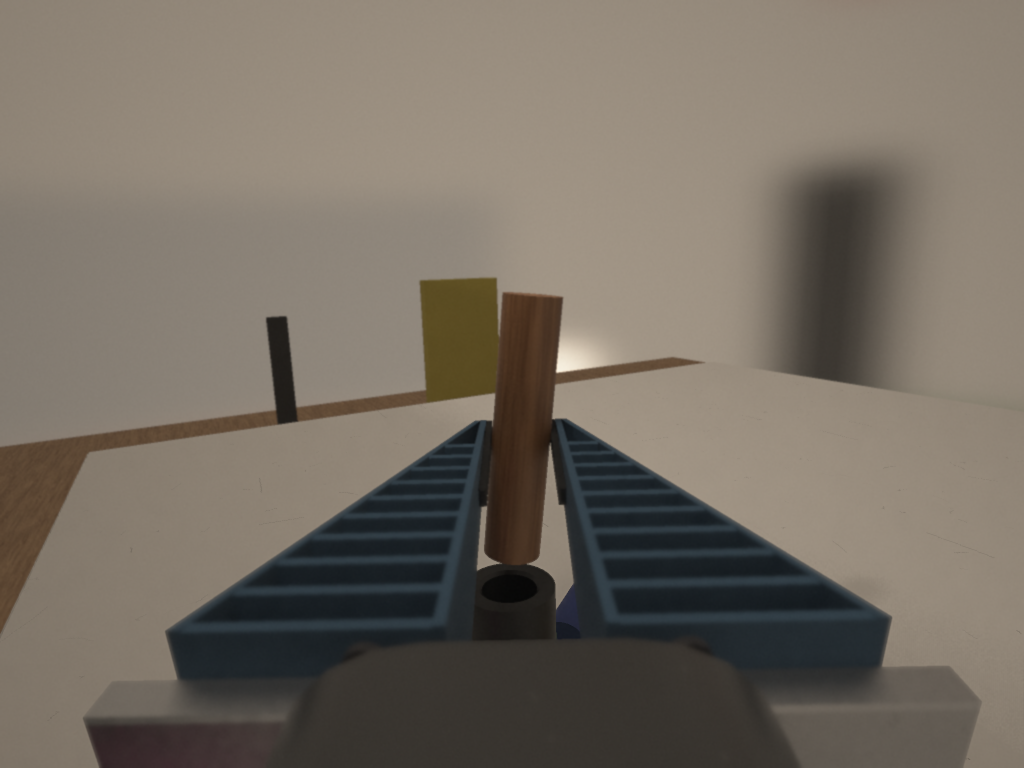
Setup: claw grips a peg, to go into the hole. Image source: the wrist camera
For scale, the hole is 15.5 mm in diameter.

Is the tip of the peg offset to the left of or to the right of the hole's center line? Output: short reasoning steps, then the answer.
Lower end at [511, 551], hole at [509, 585]
Gap along the axis ≈ 12.4 mm
Pushed straight in, it lands at [513, 593]
Its miss has a component of 3.6 px to the right
Scale that way ≈ 3.65 px/mm
Offset = 3.6 / 3.65 = 1.0 mm
So: right

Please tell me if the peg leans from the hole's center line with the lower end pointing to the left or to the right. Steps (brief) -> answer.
Lower end at [511, 551]
50 mm back along its center line: [527, 366]
If it were straight, that would be at [506, 365]
The difference has a component of 20.8 px to the right
At about 4.0 px/mm, that's 20.8 / 4.0 = 5.2 mm
Its tail end leans asin(5.2 / 50) = 6° that way, so its lower end points to the left
So: left

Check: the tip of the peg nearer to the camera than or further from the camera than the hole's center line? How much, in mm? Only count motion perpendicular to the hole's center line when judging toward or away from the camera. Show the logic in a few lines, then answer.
Lower end at [511, 551], hole at [509, 585]
Gap along the axis ≈ 12.4 mm
Pushed straight in, it lands at [513, 593]
Its miss has a component of 7.9 px nearer to the camera
Scale that way ≈ 1.97 px/mm
Offset = 7.9 / 1.97 = 4.0 mm
So: 4.0 mm nearer
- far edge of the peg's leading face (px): [511, 538]
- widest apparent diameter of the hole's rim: 56 px
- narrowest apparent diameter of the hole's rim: 30 px
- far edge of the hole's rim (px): [508, 571]
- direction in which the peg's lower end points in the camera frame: [-0.08, 0.98, 0.19]
